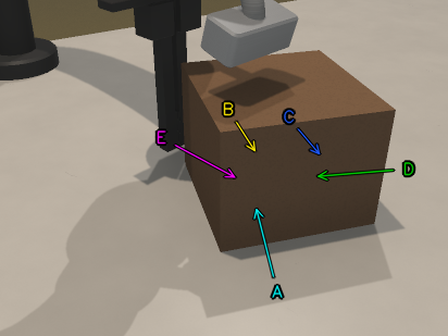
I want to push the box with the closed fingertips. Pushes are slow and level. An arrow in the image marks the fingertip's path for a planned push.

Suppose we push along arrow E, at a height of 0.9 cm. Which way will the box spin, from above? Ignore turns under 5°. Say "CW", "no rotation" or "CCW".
CCW
